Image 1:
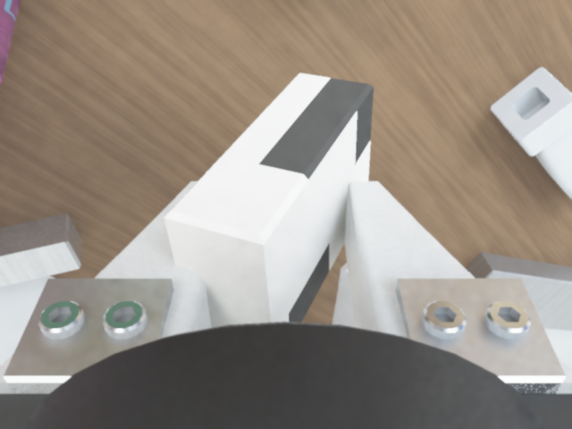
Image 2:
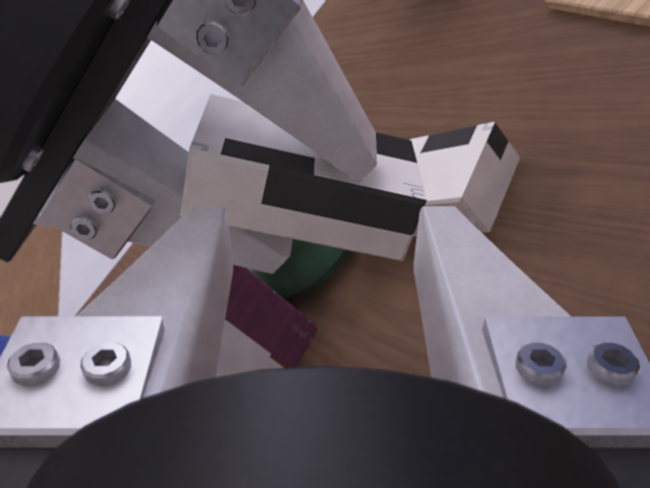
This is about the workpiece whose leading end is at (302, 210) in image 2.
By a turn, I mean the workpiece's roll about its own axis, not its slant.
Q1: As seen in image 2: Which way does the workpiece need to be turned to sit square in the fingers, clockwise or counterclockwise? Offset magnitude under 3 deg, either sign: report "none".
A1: Clockwise
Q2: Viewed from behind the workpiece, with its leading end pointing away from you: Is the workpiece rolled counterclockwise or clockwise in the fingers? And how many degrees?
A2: 24.3 deg clockwise
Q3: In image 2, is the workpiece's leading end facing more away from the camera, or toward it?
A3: Toward
